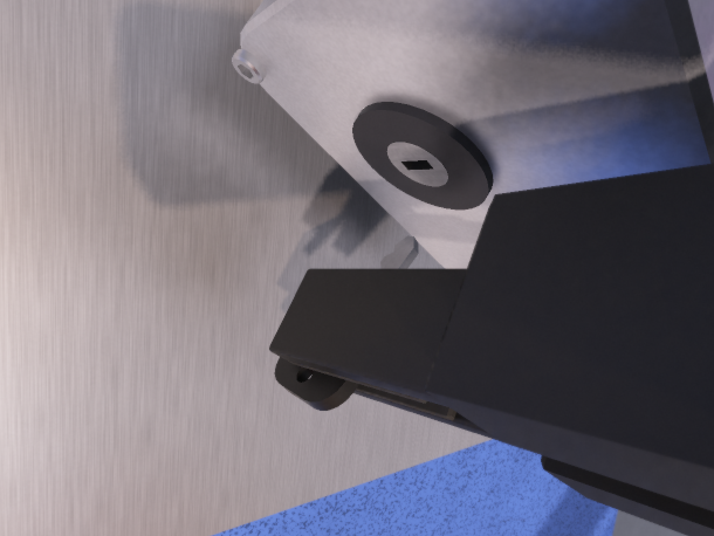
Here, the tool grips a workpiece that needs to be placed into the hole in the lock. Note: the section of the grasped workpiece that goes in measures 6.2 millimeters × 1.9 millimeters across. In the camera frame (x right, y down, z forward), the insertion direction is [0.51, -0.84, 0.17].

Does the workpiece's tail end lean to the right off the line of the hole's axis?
no
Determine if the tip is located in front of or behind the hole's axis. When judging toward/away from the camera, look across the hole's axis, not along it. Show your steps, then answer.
Tip at [412, 239], hole at [417, 165]
Gap along the axis ≈ 7.2 mm
Pushed straight in, it lands at [429, 211]
Its miss has a component of 33.8 px away from the viewer
Scale that way ≈ 2.18 px/mm
Offset = 33.8 / 2.18 = 15.5 mm
Final answer: behind
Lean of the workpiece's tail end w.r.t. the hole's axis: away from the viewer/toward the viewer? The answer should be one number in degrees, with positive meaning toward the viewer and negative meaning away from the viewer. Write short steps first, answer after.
If it were straight, the workpiece would be seen about 72° from end-on
It's seen about 62° from end-on
Its tail end leans 72 - 62 = 10° toward the viewer, so its tip points away from the viewer
Final answer: 10
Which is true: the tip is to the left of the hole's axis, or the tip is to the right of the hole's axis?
right
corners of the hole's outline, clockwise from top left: [400, 161], [426, 159], [434, 169], [408, 169]
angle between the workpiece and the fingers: 97°
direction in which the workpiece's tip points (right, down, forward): [0.58, -0.74, 0.33]
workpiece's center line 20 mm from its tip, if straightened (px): [364, 321]
